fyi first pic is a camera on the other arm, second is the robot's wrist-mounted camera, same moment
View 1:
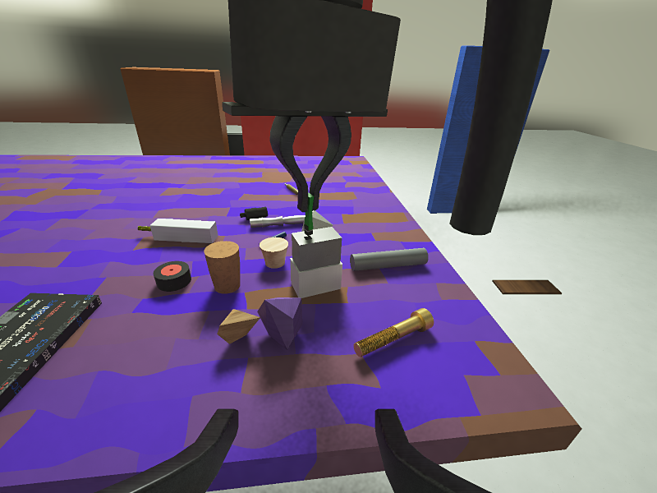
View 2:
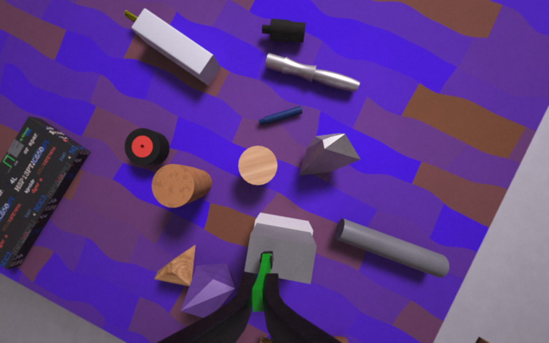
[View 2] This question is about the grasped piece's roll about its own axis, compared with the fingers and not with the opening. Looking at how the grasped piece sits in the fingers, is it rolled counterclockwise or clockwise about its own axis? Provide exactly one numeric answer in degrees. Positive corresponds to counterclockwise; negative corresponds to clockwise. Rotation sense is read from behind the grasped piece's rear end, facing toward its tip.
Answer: 5.1
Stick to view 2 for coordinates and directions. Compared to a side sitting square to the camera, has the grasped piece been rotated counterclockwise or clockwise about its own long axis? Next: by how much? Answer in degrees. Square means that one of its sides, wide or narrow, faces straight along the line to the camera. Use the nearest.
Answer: counterclockwise, 18.2 deg
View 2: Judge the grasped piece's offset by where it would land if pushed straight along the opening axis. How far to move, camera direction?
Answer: 3.3 mm away from the camera.
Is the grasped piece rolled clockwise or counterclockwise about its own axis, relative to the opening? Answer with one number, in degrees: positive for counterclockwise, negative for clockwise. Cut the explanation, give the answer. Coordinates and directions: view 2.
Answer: 14.1
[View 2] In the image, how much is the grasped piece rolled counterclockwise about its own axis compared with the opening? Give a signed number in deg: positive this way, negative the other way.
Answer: 14.1
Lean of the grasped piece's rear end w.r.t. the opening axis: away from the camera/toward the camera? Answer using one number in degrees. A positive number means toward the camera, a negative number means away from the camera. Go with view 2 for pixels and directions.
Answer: -3.9
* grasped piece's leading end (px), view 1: (308, 233)
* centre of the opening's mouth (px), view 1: (308, 237)
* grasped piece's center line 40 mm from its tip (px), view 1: (308, 195)
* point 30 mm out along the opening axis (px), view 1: (308, 208)
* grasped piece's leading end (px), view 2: (268, 255)
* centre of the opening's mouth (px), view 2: (265, 258)
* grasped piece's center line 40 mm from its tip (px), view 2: (257, 300)
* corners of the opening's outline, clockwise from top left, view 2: (261, 252), (271, 254), (269, 264), (259, 262)
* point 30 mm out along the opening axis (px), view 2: (259, 285)
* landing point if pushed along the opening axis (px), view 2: (268, 254)
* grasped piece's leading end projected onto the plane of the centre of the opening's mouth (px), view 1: (308, 236)
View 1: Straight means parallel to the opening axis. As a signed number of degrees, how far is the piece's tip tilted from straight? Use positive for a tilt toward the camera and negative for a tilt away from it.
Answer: -4.0°
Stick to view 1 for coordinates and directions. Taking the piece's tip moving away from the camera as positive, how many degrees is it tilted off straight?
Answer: 4.0°
